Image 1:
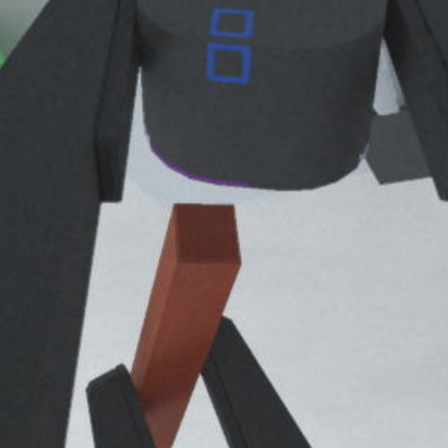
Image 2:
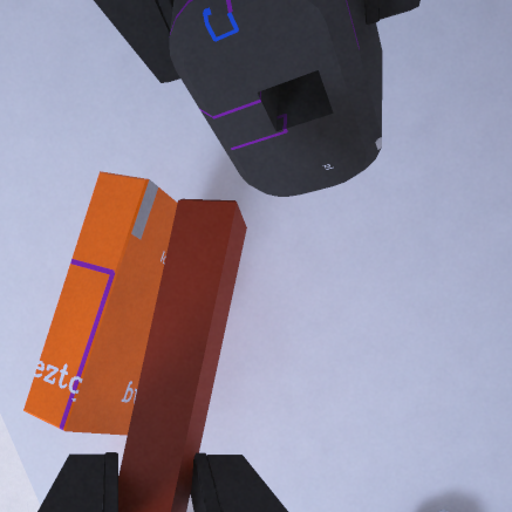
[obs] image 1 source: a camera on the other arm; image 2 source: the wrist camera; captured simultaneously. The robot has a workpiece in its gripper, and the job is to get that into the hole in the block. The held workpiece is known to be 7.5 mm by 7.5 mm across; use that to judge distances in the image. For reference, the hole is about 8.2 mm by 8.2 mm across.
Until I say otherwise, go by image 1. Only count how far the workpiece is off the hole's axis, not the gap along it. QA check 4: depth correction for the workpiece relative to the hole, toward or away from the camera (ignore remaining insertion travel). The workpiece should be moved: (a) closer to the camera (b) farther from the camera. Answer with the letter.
b
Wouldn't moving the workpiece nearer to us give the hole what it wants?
No
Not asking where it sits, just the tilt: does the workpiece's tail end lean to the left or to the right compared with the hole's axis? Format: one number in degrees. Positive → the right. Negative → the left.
-10.8
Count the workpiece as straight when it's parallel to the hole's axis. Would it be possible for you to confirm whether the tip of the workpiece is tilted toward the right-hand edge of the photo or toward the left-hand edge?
It is tilted toward the right-hand edge.
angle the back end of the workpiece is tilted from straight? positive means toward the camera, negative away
-7.8°
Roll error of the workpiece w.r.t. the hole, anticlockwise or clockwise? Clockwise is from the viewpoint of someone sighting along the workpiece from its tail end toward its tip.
Clockwise
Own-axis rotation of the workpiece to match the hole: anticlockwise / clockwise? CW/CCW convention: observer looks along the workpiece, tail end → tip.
Anticlockwise
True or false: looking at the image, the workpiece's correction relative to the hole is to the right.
True
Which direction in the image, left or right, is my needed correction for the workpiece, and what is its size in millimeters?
Right, 8 mm
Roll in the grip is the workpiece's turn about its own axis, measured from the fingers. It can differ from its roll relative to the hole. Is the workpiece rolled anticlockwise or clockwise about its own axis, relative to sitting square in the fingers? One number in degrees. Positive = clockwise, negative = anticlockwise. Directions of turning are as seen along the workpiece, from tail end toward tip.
-22.4
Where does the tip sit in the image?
(207, 230)
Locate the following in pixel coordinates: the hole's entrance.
(282, 72)
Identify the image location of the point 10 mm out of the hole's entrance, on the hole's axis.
(279, 139)
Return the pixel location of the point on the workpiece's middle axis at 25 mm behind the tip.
(175, 332)
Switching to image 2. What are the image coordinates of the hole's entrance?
(295, 103)
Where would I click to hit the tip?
(214, 211)
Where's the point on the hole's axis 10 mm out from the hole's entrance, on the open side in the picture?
(292, 164)
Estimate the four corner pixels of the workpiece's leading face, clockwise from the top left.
(178, 197), (237, 199), (247, 225), (193, 222)
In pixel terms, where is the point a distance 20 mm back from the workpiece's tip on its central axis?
(181, 361)
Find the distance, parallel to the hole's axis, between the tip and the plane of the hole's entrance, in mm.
19 mm
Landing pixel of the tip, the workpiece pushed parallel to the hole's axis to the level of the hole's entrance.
(224, 90)
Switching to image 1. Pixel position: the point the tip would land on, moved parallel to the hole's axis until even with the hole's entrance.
(206, 105)
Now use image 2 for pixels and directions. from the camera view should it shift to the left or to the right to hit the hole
to the right
